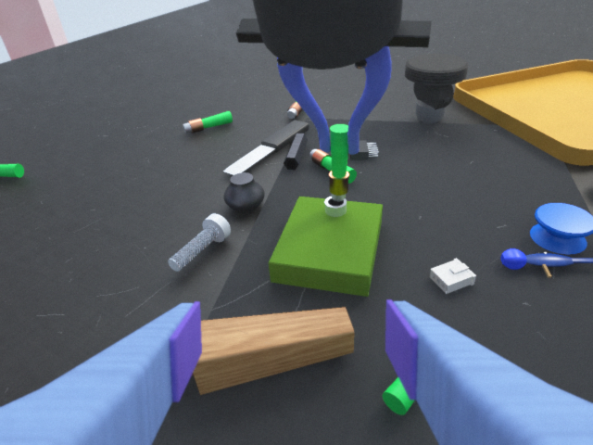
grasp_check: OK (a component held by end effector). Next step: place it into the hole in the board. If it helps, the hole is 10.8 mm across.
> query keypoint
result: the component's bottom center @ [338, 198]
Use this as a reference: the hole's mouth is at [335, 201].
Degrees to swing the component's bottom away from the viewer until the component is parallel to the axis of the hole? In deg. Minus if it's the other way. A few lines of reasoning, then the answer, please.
Bottom at [338, 198]
50 mm back along its center line: [340, 129]
If it were straight, that would be at [338, 129]
The difference has a component of 0.2 px toward the viewer
At about 0.71 px/mm, that's 0.2 / 0.71 = 0.3 mm
Its back end leans asin(0.3 / 50) = 0° that way
Final answer: 0
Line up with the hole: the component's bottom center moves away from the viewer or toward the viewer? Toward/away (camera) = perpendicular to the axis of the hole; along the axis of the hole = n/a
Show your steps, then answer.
Bottom at [338, 198], hole at [335, 201]
Gap along the axis ≈ 0.2 mm
Pushed straight in, it lands at [338, 198]
Its miss has a component of 3.4 px away from the viewer
Scale that way ≈ 0.83 px/mm
Offset = 3.4 / 0.83 = 4.1 mm
Final answer: Toward
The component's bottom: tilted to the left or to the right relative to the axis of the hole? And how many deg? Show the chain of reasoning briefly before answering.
Bottom at [338, 198]
50 mm back along its center line: [340, 129]
If it were straight, that would be at [338, 129]
The difference has a component of 1.5 px to the right
At about 1.66 px/mm, that's 1.5 / 1.66 = 0.9 mm
Its back end leans asin(0.9 / 50) = 1° that way, so its bottom points to the left
Final answer: Left, 1°
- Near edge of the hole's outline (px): [335, 206]
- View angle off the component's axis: 56°
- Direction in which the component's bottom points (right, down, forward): [0.04, 0.79, 0.61]
